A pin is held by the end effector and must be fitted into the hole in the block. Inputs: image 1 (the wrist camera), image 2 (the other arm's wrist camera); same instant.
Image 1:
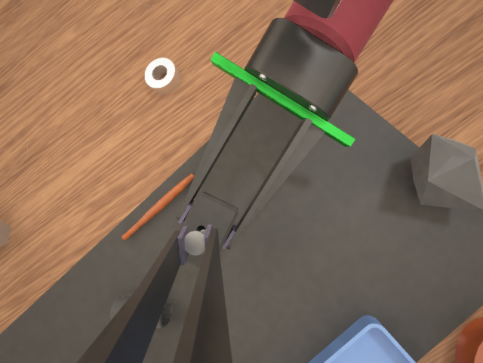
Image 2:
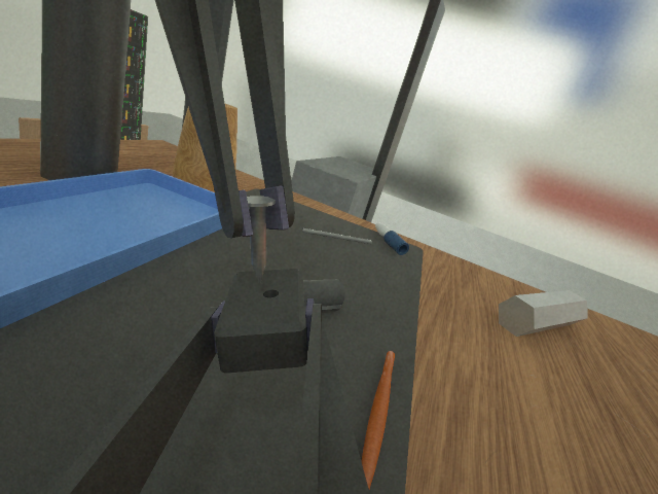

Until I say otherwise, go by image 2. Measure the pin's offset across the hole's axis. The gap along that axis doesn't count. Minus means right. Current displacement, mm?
3.6 mm

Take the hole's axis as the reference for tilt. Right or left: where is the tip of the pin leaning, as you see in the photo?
left

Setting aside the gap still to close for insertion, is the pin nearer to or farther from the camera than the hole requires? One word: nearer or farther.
nearer

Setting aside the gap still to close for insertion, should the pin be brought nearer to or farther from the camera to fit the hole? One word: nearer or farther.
farther
